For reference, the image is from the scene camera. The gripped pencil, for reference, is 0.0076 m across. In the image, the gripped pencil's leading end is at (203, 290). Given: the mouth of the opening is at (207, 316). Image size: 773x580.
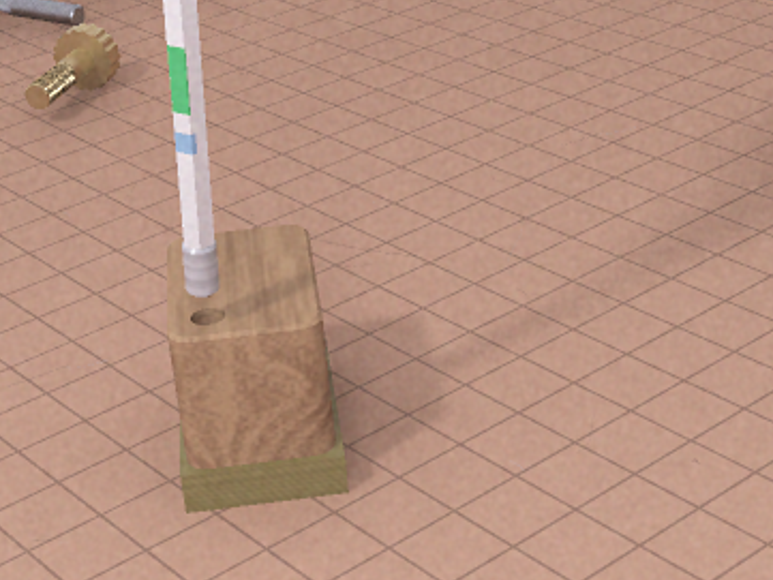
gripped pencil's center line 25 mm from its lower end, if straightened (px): (188, 188)

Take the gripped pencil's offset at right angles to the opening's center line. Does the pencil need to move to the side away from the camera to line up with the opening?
Yes

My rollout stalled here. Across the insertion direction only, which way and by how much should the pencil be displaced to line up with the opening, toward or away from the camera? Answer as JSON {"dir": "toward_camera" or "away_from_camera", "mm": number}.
{"dir": "away_from_camera", "mm": 4}
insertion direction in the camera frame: [0.08, 0.88, 0.47]

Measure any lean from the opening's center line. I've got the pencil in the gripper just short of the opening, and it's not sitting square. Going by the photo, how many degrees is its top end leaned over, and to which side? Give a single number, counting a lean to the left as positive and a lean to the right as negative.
-3°

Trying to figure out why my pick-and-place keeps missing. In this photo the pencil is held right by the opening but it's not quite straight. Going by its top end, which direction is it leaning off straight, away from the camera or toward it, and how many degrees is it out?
Toward the camera, 7°

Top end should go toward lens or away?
away
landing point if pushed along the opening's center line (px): (208, 325)
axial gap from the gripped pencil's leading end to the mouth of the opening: 9 mm
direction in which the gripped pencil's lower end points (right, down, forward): [0.00, 0.82, 0.57]
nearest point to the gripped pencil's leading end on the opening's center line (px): (202, 281)
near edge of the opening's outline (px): (209, 324)
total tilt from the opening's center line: 8°
